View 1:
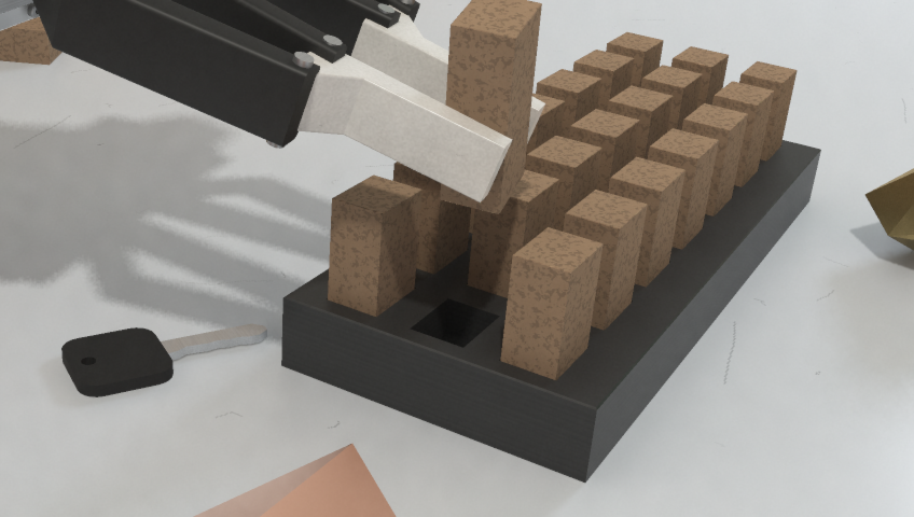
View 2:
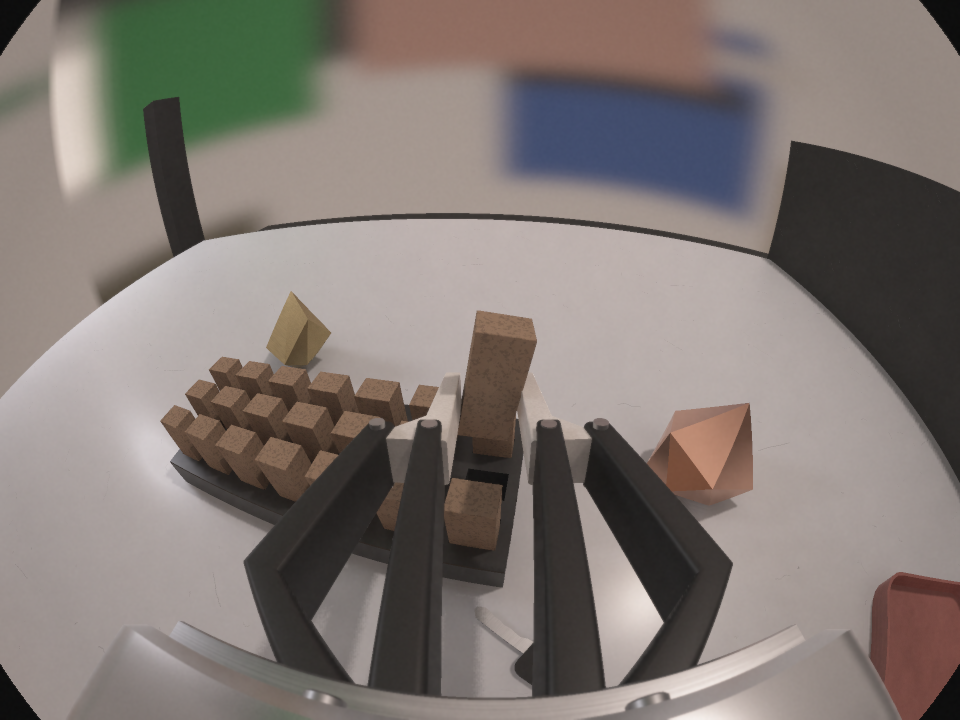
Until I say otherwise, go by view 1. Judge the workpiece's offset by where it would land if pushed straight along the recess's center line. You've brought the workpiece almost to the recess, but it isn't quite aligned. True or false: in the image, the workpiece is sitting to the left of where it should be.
False

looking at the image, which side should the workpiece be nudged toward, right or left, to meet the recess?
left

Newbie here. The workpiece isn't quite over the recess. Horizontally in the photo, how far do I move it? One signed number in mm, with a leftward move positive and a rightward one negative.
+3.6 mm

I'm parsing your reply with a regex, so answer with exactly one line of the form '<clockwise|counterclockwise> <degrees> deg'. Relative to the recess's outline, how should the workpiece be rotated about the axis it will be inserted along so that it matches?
clockwise 10 deg

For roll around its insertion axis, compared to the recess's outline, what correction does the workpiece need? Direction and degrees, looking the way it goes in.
Clockwise 10°

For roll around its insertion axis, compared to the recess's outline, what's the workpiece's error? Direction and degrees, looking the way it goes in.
Counterclockwise 10°

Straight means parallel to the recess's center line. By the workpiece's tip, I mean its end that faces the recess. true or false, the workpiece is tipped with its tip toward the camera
false

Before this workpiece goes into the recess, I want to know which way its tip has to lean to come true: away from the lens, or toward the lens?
Toward the lens
